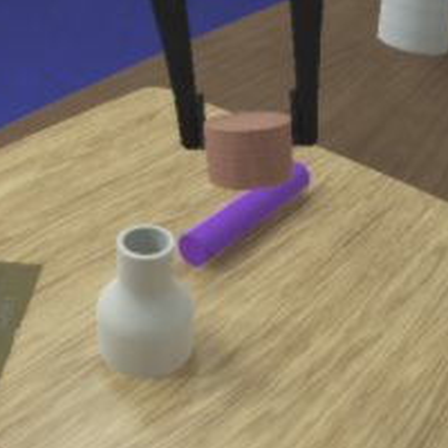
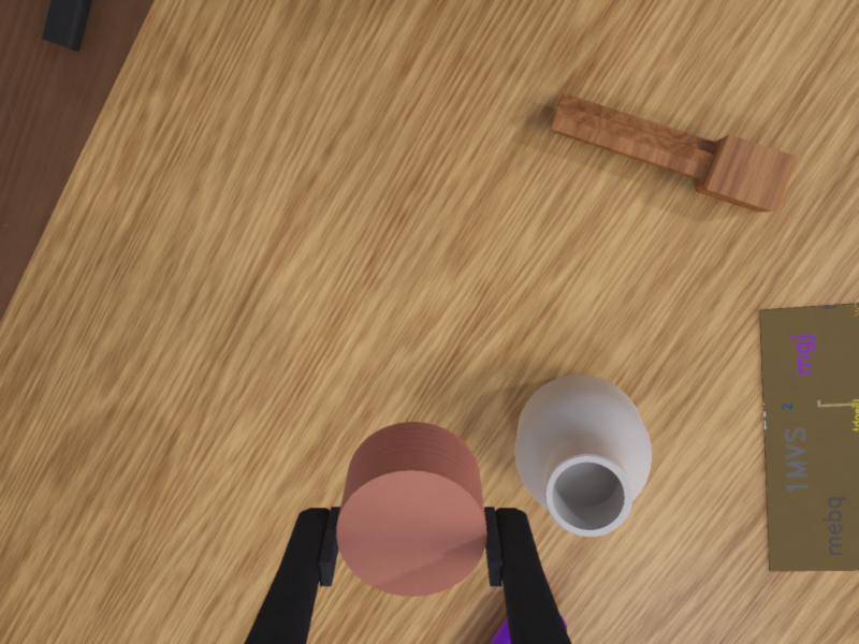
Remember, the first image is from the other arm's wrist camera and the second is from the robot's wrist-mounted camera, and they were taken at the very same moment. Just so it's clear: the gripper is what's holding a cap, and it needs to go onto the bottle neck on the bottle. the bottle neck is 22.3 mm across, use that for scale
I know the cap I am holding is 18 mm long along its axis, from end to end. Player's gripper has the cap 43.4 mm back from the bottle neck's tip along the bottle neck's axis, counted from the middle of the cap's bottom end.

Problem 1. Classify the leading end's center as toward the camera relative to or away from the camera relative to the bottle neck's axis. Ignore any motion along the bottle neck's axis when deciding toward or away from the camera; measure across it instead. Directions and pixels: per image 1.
toward
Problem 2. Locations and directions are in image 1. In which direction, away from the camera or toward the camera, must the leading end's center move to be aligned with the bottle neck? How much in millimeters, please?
away, 22 mm
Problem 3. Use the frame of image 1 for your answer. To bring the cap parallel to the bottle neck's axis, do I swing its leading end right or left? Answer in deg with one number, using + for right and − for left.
-7.5
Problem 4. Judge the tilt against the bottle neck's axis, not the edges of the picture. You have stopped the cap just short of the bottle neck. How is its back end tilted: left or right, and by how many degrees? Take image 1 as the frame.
Left, 7.5°
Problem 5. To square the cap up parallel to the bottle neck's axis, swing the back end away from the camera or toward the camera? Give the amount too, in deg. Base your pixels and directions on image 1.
toward, 13.5°
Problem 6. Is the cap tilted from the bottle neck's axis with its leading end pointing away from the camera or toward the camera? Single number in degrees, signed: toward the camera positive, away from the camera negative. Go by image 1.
13.5
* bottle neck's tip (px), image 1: (146, 240)
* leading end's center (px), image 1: (250, 177)
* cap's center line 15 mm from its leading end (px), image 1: (247, 131)
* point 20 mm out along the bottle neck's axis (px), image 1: (146, 196)
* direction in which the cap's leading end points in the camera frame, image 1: [0.13, 0.92, 0.37]
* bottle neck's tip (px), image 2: (588, 496)
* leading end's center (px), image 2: (413, 480)
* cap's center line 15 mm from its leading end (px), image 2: (412, 524)
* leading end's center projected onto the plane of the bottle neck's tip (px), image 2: (443, 422)
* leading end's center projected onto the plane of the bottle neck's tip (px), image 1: (239, 283)
